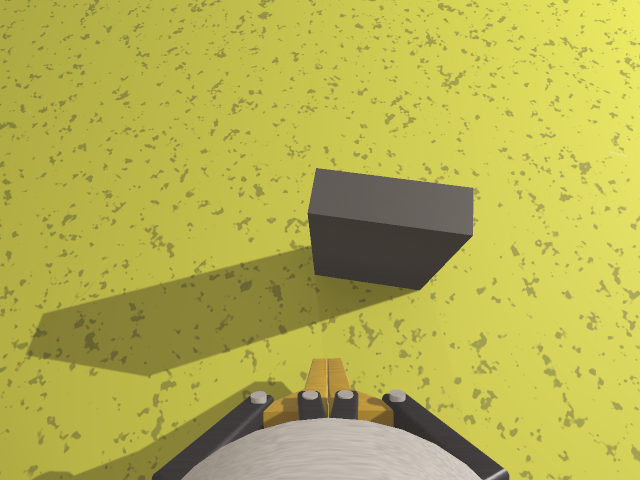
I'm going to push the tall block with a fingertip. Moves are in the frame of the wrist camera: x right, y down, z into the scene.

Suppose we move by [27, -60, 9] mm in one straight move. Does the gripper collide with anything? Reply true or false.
true

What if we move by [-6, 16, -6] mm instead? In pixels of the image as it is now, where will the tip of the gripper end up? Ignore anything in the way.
[311, 433]
